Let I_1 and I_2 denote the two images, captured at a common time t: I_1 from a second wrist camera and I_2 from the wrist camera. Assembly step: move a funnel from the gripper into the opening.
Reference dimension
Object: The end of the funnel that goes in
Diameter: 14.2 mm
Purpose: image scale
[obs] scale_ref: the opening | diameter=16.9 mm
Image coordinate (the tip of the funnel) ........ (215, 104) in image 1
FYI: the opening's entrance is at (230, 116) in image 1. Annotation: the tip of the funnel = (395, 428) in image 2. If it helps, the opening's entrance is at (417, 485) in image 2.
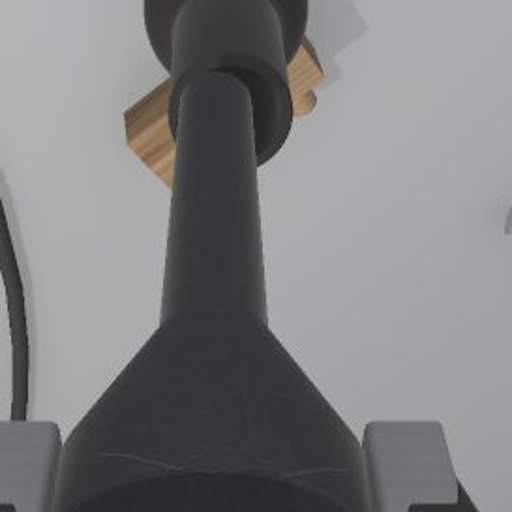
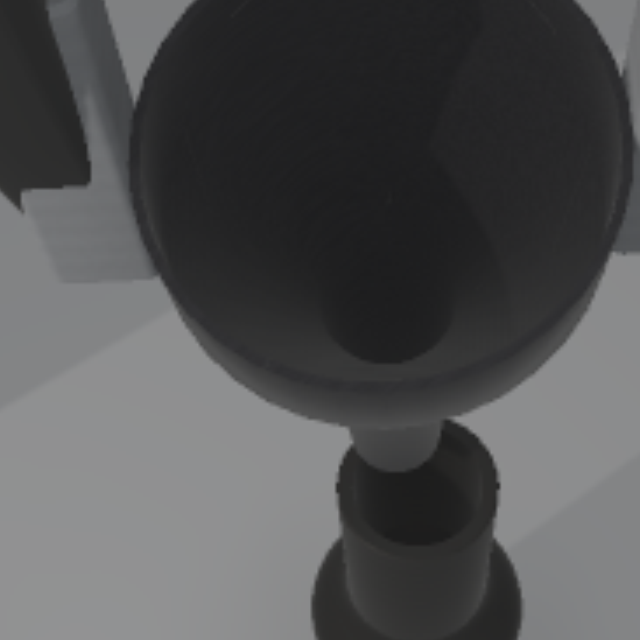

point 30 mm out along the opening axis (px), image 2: (418, 377)
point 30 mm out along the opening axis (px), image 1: (234, 206)
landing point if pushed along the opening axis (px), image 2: (396, 450)
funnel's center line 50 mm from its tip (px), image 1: (213, 342)
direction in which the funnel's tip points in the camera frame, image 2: [0.07, 0.18, 0.98]
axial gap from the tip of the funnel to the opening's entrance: 6.8 mm
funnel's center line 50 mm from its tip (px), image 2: (387, 296)
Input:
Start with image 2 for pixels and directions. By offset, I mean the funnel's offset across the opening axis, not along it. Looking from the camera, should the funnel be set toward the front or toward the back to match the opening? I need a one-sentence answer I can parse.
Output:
It should be set toward the front.
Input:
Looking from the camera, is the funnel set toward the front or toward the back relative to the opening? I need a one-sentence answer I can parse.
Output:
It is set toward the back.
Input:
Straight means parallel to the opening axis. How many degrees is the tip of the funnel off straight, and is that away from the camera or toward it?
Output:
11°, away from the camera
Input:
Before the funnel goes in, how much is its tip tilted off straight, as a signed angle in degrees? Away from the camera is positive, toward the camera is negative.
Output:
+11°
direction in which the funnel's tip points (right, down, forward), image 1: [0.01, -0.82, 0.57]
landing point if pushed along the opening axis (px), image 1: (215, 86)
